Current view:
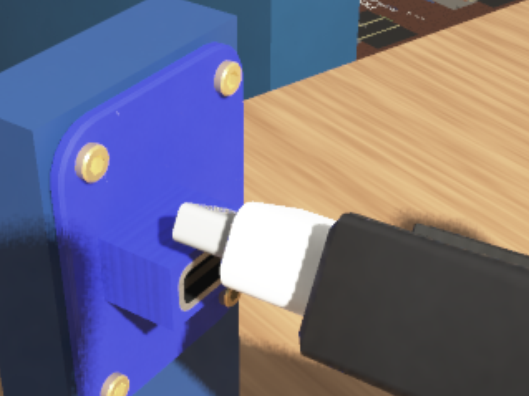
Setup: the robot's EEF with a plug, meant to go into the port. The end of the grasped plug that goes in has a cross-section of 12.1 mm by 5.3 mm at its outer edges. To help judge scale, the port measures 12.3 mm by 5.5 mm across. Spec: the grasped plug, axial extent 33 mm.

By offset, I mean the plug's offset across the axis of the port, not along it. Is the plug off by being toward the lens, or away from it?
Toward the lens, 8.2 mm.
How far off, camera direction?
8.2 mm too close to the camera.
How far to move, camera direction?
8.2 mm away from the camera.
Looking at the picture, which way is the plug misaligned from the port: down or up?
Up
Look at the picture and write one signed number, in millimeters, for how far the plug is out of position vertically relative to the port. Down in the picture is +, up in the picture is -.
-5.4 mm
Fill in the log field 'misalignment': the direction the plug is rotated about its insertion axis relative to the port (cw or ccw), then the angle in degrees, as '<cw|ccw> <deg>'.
cw 31.9
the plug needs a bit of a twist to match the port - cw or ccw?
ccw
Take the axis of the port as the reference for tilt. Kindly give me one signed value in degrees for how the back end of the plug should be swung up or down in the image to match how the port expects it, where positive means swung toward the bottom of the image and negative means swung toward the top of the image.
+1.9°
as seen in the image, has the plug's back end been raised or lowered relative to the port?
it's been raised.
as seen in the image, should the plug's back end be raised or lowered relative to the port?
it should be lowered.
